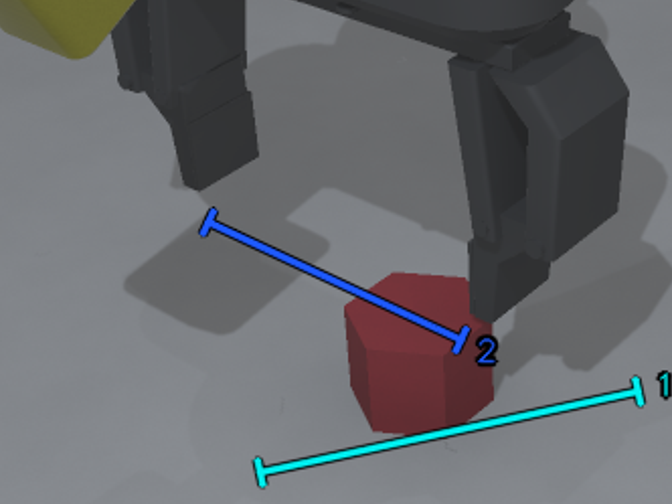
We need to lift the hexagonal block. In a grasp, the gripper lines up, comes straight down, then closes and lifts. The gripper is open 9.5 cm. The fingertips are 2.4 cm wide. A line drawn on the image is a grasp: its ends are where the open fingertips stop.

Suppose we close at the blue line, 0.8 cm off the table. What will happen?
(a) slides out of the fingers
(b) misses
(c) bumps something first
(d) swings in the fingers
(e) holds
c
